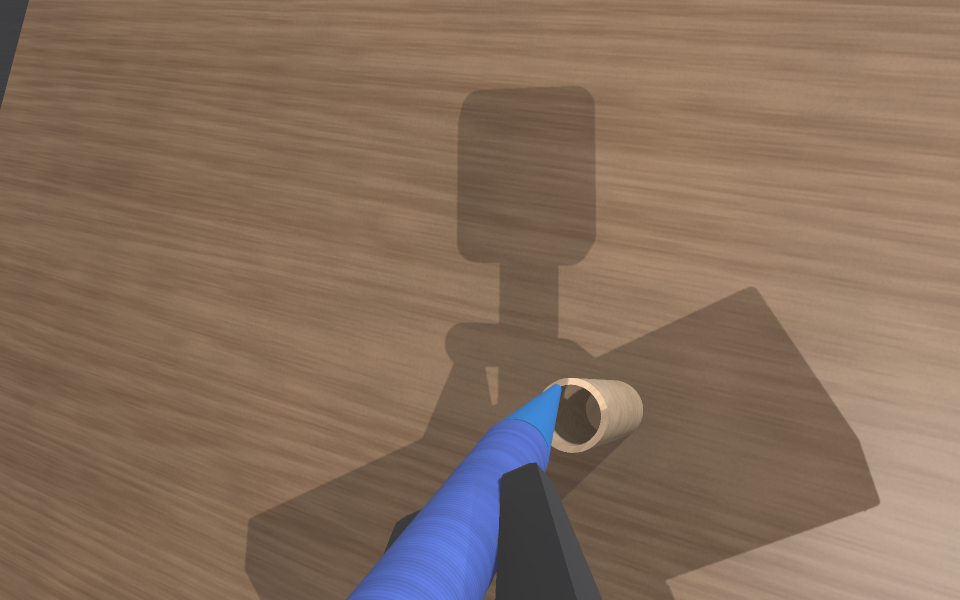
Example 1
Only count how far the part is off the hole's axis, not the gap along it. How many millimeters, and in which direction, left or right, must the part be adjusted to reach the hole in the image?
2.9 mm, right
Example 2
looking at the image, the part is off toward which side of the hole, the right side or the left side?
the left side
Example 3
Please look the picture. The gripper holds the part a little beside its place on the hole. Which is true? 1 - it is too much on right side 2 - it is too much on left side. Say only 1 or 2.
2
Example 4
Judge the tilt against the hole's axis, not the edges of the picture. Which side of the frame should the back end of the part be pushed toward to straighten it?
Left
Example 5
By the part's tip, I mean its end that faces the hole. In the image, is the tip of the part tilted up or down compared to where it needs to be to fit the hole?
up
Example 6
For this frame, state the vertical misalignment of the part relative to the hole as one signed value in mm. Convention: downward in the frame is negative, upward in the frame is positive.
+5.8 mm
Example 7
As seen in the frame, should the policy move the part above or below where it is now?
Below
